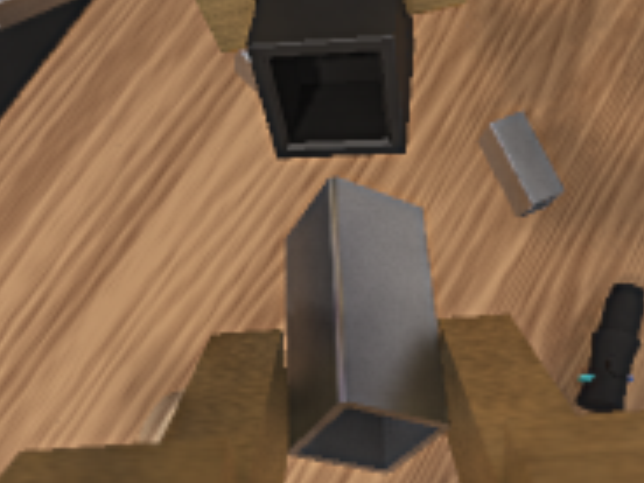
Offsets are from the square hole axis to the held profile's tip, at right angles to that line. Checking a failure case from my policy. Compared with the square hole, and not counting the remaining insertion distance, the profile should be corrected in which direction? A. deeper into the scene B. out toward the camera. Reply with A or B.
B

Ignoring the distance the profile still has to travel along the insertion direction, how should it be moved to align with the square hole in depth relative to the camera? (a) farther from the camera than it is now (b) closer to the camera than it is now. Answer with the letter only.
b

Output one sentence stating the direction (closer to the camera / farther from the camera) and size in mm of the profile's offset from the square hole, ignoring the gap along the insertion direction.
The profile is 8.1 mm farther from the camera.

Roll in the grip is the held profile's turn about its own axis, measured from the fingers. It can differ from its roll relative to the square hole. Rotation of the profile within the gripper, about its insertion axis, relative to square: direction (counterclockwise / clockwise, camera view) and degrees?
clockwise, 31.7°

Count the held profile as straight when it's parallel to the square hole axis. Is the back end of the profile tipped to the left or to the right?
right

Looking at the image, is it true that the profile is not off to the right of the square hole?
No
